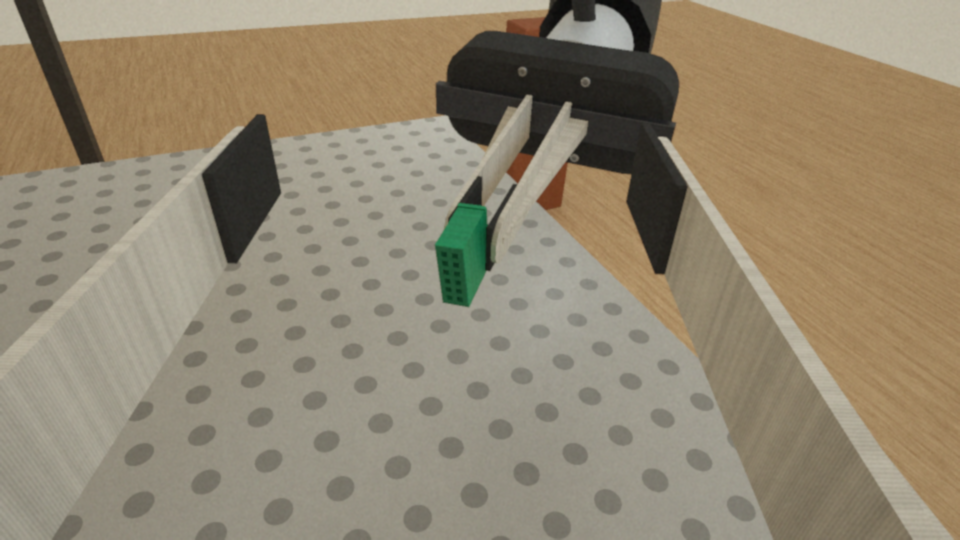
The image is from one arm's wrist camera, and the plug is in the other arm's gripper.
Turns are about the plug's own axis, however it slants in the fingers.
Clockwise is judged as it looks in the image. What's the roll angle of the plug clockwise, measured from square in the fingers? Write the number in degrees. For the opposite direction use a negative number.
-5

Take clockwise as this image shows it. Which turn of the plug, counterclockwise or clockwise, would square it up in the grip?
clockwise
